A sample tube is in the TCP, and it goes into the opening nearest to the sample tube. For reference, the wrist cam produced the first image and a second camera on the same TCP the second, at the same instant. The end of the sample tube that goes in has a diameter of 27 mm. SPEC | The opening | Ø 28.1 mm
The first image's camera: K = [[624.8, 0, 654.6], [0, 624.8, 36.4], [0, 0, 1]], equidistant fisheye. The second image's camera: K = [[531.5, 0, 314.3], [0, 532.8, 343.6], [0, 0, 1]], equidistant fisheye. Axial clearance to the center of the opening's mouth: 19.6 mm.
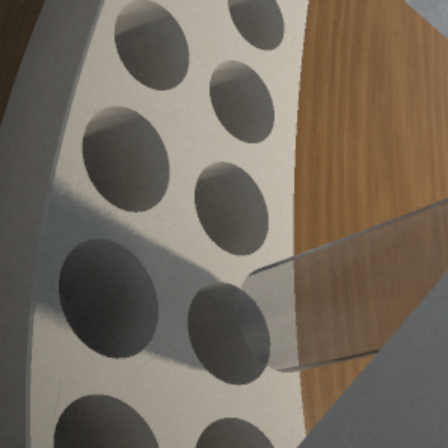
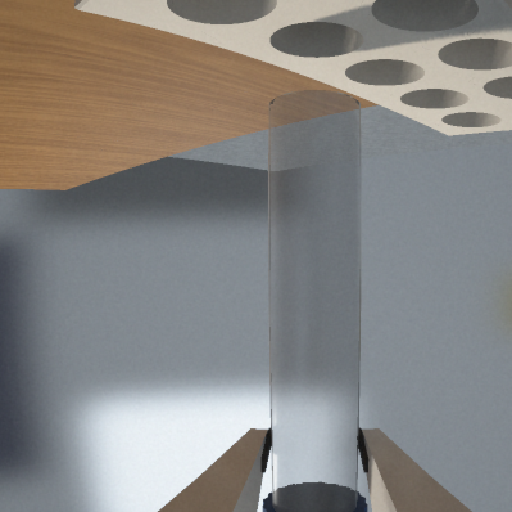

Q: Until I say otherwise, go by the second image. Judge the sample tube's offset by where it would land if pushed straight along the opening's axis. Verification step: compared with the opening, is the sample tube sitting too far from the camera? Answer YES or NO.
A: YES
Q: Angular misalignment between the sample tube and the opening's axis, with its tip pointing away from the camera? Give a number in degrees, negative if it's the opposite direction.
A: 0
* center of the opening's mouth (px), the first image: (230, 333)
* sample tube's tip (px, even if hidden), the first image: (277, 320)
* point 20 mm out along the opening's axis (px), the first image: (274, 321)
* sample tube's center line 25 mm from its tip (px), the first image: (343, 301)
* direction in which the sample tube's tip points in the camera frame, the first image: [-0.91, 0.40, 0.13]
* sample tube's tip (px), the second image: (314, 102)
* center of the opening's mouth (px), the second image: (316, 41)
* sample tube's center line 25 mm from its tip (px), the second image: (314, 184)
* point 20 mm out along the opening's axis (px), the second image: (316, 102)
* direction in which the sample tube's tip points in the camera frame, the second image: [0.00, -0.99, -0.16]
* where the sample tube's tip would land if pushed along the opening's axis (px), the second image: (314, 43)
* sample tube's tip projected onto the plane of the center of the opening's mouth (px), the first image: (234, 331)
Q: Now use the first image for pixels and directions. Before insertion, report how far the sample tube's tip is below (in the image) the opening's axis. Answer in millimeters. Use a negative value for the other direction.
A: -0.2
